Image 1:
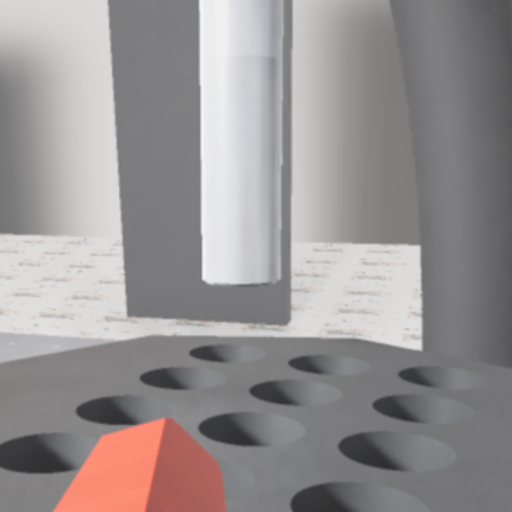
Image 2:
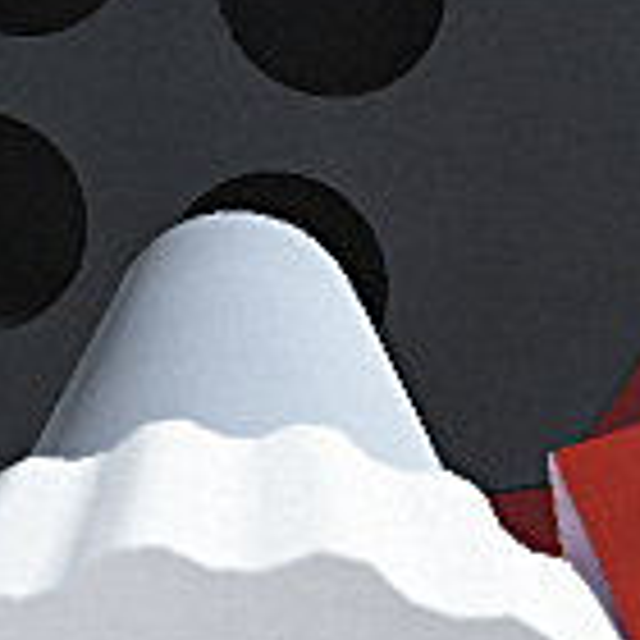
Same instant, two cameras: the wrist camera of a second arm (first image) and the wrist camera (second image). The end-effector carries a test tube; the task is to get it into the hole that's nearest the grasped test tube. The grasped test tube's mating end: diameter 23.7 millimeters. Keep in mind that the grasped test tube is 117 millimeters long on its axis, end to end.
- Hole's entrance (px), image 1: [227, 353]
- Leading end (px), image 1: [241, 281]
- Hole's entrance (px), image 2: [274, 286]
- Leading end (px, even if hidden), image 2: [236, 339]
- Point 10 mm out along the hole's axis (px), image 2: [274, 299]
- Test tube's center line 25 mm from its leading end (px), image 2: [236, 391]
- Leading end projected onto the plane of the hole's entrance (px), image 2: [240, 305]
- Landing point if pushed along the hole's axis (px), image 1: [239, 352]

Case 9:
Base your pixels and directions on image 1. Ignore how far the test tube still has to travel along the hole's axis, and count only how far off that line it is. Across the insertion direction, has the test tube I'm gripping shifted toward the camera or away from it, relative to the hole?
It has shifted away from the camera.

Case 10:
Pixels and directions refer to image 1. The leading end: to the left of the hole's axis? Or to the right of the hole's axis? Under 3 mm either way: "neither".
Right

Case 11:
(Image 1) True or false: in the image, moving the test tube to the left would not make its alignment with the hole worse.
True

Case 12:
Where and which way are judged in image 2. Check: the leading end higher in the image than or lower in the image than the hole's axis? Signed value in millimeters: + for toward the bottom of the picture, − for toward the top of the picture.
+2.3

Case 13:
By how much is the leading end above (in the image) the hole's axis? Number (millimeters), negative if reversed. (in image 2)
-2.3

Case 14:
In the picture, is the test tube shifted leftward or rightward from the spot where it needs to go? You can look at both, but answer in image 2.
It's shifted leftward.
